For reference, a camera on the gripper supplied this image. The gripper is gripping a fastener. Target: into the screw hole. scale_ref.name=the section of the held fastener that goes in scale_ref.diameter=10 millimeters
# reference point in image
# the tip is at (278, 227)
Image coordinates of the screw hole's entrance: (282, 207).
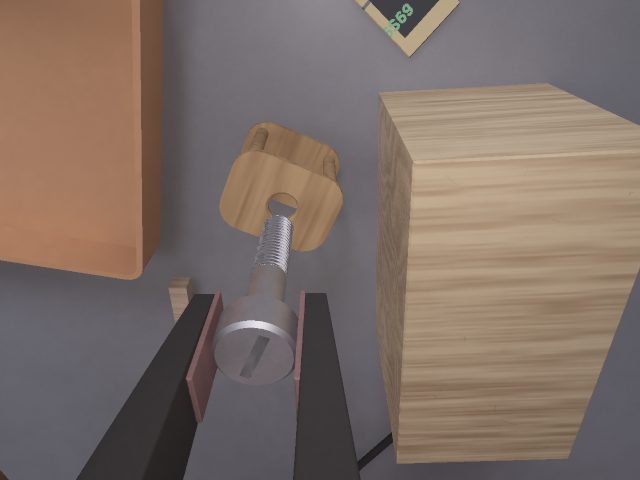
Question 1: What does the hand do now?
It's lined up and straight, so slide it straight in.

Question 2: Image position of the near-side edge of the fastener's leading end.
(280, 214)

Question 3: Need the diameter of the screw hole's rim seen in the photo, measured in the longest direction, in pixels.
29 px

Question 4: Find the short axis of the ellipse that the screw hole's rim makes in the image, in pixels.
26 px

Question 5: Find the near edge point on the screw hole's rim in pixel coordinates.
(284, 194)

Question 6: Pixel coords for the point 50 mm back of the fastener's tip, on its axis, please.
(258, 332)

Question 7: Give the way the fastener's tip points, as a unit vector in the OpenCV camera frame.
[0.01, -0.51, 0.86]

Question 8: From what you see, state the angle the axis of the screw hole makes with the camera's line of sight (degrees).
27°

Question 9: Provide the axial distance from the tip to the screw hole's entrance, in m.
0.0146 m

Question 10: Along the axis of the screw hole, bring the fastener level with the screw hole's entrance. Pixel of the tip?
(281, 207)

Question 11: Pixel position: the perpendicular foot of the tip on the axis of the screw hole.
(278, 227)

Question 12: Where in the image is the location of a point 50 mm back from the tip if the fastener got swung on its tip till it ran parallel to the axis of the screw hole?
(260, 333)
